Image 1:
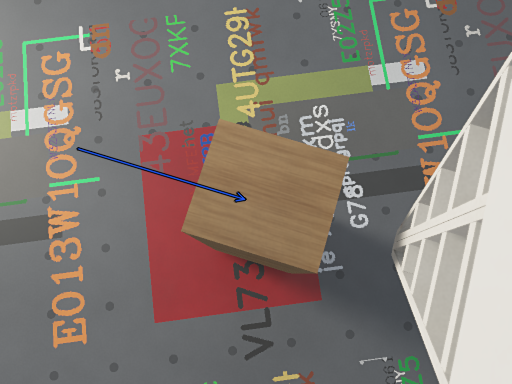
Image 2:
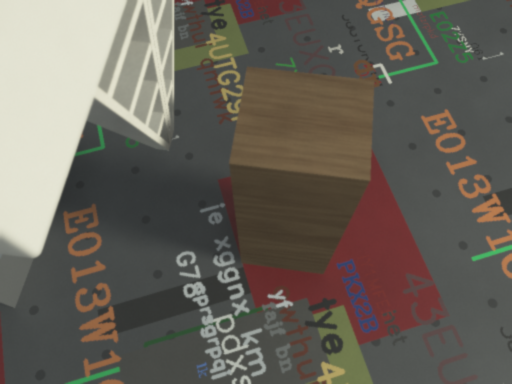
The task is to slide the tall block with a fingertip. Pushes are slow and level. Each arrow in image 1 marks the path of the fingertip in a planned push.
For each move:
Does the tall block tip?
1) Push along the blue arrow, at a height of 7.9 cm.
Yes
